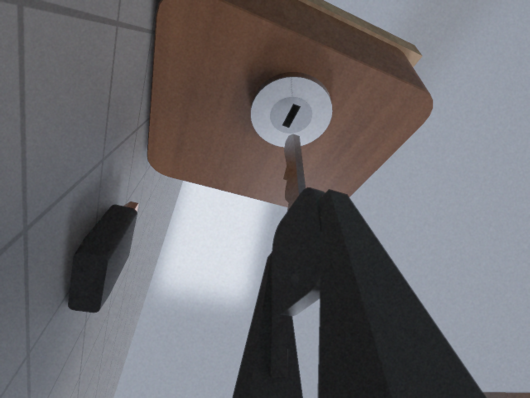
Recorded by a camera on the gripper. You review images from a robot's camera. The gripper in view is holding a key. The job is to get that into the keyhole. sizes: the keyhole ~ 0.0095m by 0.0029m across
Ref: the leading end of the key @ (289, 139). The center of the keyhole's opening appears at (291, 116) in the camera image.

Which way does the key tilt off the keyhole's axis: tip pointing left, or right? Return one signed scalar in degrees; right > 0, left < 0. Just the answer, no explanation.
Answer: -1
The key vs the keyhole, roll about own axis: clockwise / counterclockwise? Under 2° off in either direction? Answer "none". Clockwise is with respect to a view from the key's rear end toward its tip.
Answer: none
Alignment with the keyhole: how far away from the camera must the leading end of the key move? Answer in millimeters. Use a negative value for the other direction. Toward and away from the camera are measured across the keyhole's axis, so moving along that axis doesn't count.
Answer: -0.6
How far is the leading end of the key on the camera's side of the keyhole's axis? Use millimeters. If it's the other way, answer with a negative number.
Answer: -0.6
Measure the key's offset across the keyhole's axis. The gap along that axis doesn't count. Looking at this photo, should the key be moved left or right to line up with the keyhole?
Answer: It should be moved right.
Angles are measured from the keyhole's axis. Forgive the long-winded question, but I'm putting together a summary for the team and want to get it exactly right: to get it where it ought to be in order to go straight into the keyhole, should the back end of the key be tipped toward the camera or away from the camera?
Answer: Away
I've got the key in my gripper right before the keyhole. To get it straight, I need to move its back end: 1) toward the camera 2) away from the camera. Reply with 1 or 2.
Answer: 2
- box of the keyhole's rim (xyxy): [281, 103, 300, 127]
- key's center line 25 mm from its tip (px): (294, 198)
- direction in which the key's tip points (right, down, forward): [0.01, -0.76, 0.65]
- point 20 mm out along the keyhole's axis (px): (293, 155)
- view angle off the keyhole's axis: 35°
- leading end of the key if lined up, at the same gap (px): (292, 138)
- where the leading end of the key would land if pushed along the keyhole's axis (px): (288, 117)
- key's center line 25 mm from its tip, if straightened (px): (293, 200)
